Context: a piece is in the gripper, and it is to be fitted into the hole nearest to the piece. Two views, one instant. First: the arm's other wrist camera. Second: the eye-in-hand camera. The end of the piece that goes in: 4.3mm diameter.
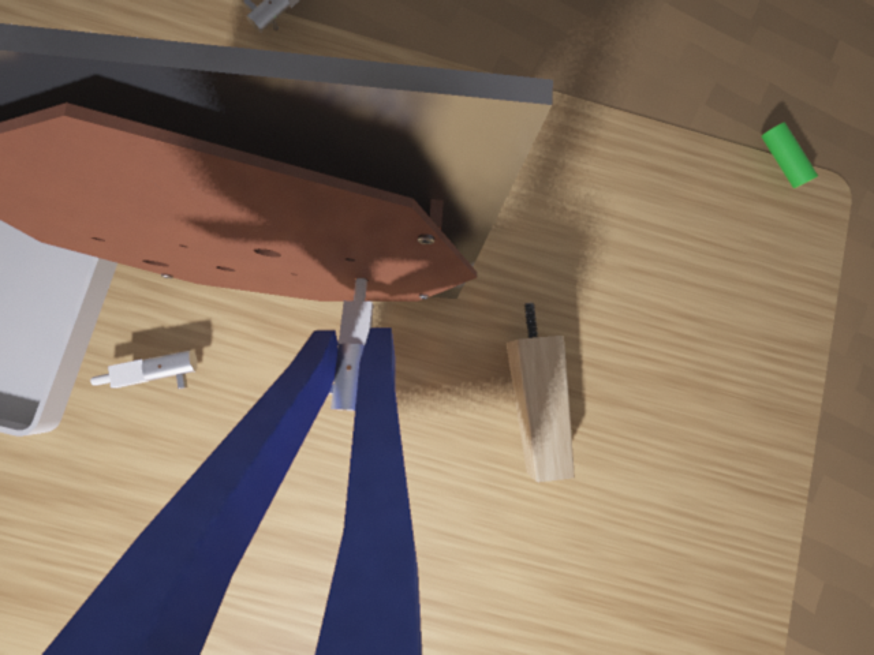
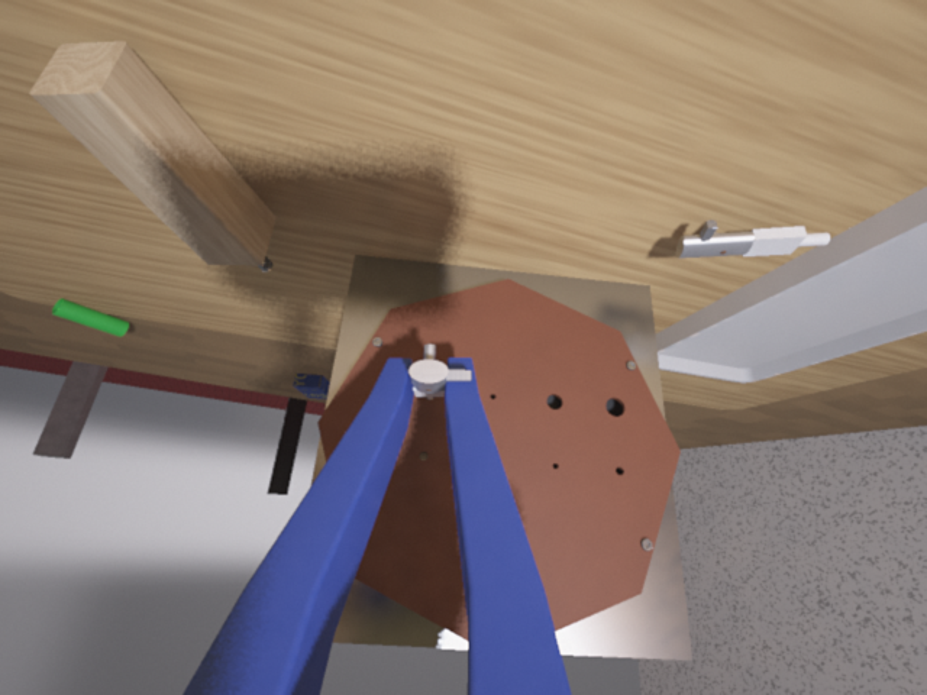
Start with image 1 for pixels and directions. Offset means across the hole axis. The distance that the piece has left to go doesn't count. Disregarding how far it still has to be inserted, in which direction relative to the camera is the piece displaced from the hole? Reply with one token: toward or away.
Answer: toward

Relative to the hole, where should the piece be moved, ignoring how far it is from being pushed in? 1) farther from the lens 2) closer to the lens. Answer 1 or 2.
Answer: 1

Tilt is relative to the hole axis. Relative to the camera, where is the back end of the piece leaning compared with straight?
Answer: Toward the camera

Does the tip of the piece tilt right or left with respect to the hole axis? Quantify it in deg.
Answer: 1° right

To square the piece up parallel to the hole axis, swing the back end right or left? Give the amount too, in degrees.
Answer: 1° right
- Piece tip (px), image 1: (361, 280)
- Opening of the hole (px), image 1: (362, 279)
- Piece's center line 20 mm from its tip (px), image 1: (355, 332)
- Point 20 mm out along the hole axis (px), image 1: (357, 332)
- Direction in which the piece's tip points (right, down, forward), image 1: [0.06, -0.97, 0.24]
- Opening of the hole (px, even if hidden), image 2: (430, 391)
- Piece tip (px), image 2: (429, 394)
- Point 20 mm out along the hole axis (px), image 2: (430, 376)
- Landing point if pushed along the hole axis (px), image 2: (429, 394)
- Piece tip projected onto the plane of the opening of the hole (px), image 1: (361, 278)

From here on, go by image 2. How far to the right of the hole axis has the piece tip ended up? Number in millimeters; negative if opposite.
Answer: -0.1
